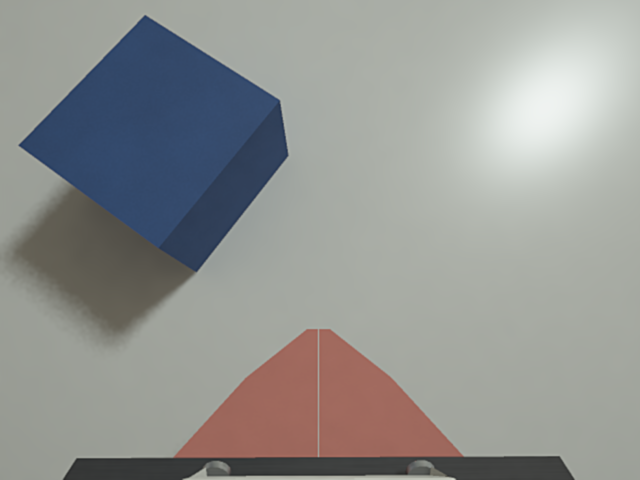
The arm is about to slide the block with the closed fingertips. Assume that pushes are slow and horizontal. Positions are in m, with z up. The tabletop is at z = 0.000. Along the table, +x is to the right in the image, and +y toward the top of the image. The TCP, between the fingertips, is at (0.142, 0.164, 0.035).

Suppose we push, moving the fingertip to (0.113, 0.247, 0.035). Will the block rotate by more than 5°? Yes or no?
Yes
